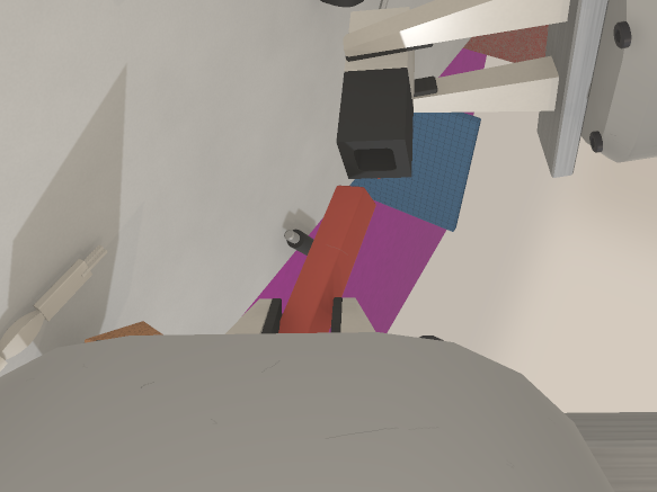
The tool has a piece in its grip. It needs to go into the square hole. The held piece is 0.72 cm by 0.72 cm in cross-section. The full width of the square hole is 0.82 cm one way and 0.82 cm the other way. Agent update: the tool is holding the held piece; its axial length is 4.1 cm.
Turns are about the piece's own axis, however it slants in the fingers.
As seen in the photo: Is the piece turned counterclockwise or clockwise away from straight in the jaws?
counterclockwise
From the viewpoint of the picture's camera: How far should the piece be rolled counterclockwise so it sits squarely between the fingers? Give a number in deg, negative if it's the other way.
-25
